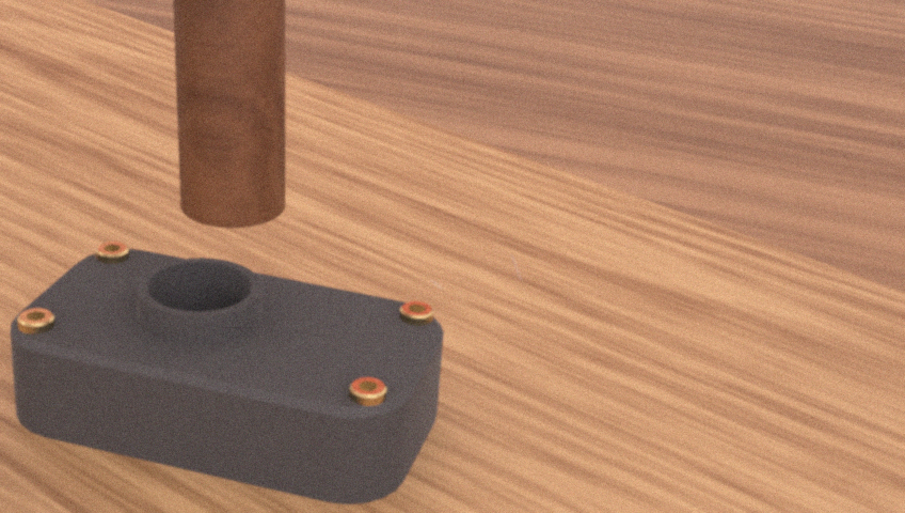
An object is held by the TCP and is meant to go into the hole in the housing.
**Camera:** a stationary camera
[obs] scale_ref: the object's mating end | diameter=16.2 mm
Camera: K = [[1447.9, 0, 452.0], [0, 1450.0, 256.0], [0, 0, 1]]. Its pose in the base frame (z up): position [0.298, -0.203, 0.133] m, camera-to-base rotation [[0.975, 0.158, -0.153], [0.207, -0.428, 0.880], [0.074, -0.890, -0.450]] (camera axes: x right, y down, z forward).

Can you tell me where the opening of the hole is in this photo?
[199, 286]
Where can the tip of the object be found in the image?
[233, 204]
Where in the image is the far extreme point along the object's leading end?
[232, 182]
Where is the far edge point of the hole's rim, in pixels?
[200, 262]
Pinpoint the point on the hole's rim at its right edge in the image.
[251, 285]
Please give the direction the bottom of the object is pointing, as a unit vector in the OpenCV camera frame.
[-0.05, 0.88, 0.47]
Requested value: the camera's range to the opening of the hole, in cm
23.5 cm
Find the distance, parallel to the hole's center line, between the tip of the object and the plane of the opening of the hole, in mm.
14 mm
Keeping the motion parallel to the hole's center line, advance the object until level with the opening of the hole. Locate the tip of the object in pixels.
[232, 286]
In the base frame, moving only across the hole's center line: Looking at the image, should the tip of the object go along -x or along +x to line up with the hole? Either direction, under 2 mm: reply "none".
-x
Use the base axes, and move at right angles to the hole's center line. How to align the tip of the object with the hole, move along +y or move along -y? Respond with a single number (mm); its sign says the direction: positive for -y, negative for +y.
2
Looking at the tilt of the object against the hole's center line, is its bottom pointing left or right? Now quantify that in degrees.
right, 1°
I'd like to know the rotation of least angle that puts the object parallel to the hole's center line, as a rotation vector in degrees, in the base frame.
[-1, 1, 0]
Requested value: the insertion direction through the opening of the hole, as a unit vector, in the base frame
[0.00, 0.00, -1.00]
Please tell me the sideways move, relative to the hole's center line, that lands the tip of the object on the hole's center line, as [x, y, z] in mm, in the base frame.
[-4.9, -1.7, 0.0]
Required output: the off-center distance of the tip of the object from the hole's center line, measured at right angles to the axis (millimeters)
5 mm
